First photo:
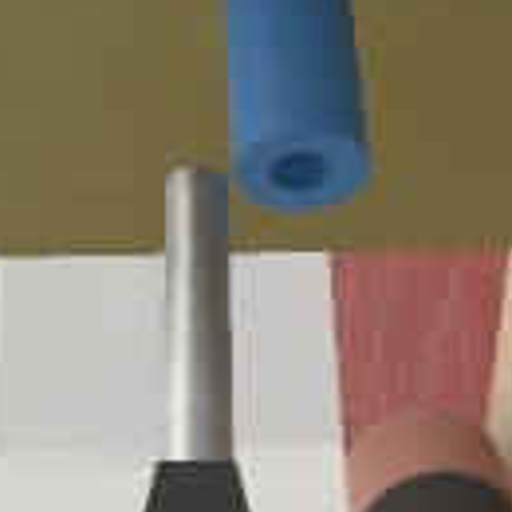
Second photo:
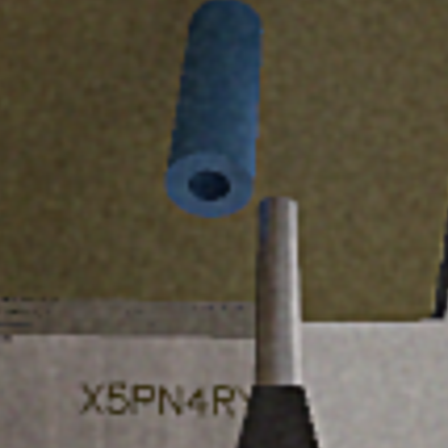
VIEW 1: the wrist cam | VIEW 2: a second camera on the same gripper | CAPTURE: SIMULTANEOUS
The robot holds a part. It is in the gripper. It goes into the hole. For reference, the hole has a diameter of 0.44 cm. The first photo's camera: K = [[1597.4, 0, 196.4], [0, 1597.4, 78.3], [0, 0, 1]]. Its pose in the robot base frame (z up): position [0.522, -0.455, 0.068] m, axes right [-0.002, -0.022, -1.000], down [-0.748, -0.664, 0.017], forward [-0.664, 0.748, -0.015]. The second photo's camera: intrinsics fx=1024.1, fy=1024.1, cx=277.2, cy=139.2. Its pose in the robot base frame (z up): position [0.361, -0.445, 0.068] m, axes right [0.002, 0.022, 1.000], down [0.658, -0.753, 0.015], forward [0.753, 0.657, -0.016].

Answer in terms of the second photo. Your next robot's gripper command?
Swing the part's back end 4 degrees nearer to the camera, pivoting on its tip. Move the part 7.3 mm to the left and 0.7 mm nearer to the camera. Then guide it straight in.
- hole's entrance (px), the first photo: (302, 171)
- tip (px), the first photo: (197, 186)
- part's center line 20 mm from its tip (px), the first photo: (197, 448)
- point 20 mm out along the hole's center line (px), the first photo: (323, 438)
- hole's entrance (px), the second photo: (209, 185)
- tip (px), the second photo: (277, 208)
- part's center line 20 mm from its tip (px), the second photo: (277, 376)
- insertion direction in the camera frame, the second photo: [0.02, -0.65, 0.76]
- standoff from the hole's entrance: 2.0 mm
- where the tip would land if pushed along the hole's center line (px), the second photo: (277, 195)
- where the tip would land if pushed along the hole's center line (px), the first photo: (196, 162)
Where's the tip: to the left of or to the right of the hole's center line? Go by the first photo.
left
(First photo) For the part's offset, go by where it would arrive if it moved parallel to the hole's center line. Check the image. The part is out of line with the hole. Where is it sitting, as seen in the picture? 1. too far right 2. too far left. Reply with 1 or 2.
2
